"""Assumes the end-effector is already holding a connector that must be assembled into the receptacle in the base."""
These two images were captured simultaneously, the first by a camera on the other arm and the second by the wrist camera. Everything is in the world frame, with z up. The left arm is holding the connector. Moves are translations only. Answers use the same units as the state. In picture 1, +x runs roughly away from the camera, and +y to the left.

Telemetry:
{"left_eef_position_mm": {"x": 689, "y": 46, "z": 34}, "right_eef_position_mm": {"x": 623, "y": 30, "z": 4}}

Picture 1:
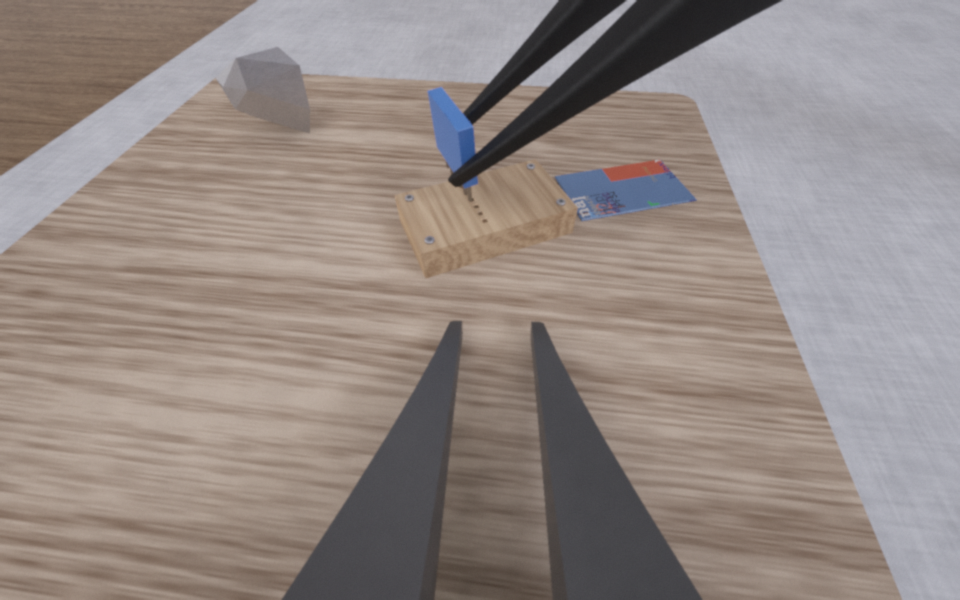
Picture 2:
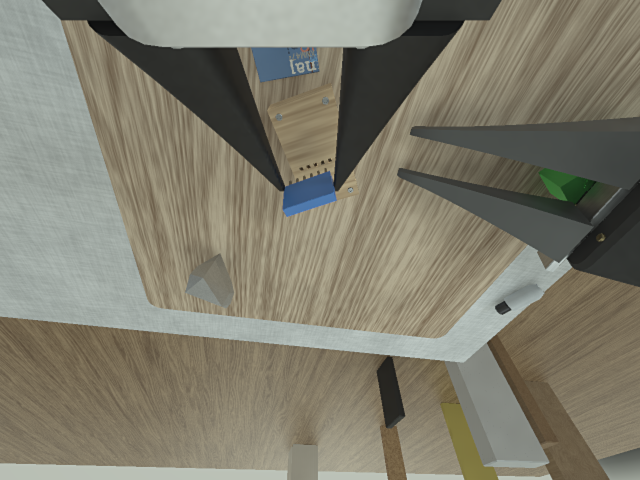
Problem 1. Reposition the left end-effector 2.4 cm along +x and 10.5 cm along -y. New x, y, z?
{"x": 713, "y": -59, "z": 34}
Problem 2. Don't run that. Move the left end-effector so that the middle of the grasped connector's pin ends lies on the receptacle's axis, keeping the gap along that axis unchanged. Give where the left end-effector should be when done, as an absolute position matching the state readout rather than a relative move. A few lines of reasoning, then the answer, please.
Now at {"x": 689, "y": 46, "z": 34}
Move by {"x": -7, "y": -6, "z": 0}
x: 689 - 7 = 682
y: 46 - 6 = 40
z: 34 + 0 = 34
Answer: {"x": 682, "y": 40, "z": 34}
